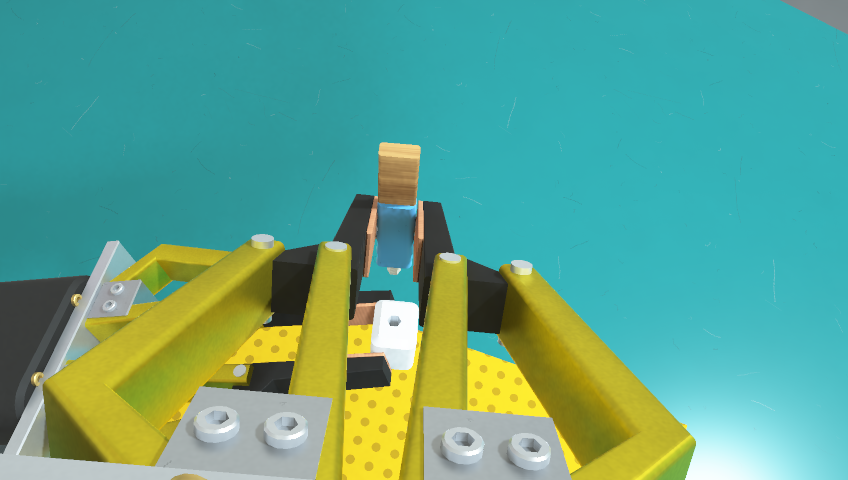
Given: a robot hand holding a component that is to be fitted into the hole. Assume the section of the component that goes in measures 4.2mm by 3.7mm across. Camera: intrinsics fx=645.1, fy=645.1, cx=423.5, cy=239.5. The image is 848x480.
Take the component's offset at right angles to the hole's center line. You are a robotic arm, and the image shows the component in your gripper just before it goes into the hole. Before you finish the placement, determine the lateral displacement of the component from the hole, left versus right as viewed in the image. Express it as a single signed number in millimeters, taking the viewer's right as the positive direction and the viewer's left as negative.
-2 mm
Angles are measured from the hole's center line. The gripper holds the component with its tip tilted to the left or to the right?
The tip is tilted to the right.
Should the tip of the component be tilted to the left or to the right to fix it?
The tip should be tilted to the left.
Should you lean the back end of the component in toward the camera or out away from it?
away
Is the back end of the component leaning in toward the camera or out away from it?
toward
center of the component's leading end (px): [393, 270]
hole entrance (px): [394, 320]
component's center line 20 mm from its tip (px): [395, 228]
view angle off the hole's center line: 33.4°
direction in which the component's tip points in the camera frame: [-0.06, 0.63, 0.78]
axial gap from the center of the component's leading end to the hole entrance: 27 mm
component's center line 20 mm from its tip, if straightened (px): [398, 226]
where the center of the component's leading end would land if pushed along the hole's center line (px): [388, 320]
